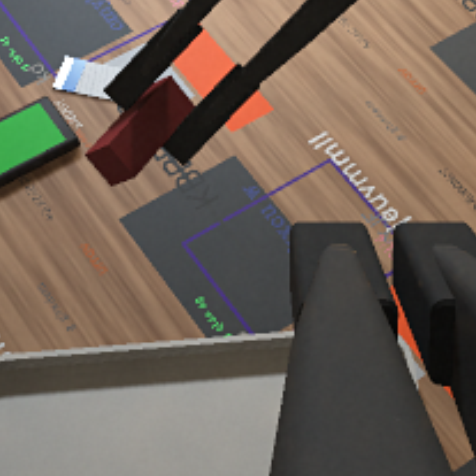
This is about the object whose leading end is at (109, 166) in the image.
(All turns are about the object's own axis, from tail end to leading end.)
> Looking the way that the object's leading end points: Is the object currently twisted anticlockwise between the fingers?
yes

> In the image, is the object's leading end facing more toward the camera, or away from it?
toward

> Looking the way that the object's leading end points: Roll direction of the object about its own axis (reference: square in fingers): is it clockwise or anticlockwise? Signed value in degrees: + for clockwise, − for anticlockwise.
-13
